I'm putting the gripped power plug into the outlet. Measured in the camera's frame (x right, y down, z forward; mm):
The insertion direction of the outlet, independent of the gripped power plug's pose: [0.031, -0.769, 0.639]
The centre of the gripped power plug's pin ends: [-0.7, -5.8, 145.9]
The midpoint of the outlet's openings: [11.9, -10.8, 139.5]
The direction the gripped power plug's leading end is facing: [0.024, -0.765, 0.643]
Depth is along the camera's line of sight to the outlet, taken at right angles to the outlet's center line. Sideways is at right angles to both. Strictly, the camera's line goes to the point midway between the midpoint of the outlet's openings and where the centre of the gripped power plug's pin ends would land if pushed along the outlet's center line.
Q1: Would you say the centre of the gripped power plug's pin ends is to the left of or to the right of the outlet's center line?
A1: left
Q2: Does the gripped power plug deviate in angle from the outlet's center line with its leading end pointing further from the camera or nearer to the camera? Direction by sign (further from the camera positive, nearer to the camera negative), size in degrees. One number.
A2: +0.3
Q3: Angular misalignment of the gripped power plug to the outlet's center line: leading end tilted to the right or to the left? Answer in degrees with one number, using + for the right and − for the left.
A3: -0.4
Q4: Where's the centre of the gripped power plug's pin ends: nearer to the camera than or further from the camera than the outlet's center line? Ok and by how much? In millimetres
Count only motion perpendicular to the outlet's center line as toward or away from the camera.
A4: 8 mm further
